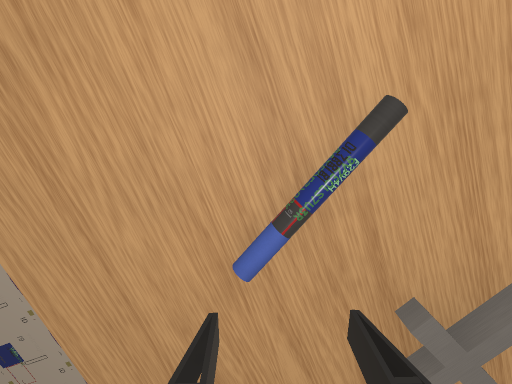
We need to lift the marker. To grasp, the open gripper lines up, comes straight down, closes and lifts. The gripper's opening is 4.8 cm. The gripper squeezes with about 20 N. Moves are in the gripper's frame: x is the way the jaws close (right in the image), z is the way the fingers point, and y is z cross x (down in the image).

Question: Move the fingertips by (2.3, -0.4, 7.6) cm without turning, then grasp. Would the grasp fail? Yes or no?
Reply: Yes
